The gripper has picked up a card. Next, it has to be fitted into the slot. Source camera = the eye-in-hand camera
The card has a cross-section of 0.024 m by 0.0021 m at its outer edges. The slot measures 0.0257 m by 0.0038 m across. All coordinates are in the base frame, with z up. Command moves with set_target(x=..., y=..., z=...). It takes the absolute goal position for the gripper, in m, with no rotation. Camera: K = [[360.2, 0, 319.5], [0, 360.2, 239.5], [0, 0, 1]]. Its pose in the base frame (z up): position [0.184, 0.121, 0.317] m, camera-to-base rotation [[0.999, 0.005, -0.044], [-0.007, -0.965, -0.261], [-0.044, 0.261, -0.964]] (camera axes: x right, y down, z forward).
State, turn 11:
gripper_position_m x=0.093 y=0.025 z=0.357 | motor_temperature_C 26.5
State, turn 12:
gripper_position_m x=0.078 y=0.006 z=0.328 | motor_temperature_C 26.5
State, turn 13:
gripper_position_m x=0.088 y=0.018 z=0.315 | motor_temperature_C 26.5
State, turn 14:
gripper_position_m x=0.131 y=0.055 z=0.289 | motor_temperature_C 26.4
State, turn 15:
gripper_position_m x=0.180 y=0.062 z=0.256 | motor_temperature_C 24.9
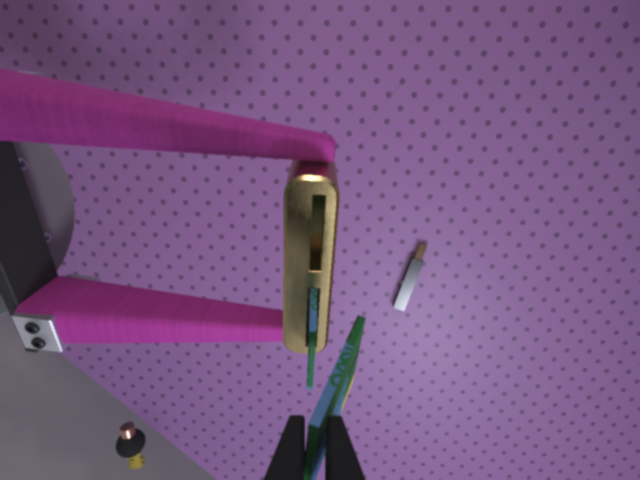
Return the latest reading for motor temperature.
24.9 C
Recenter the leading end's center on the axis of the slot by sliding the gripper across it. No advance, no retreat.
set_target(x=0.170, y=0.083, z=0.261)
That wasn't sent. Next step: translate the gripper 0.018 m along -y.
set_target(x=0.180, y=0.044, z=0.256)
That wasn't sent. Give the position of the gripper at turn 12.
x=0.078 y=0.006 z=0.328
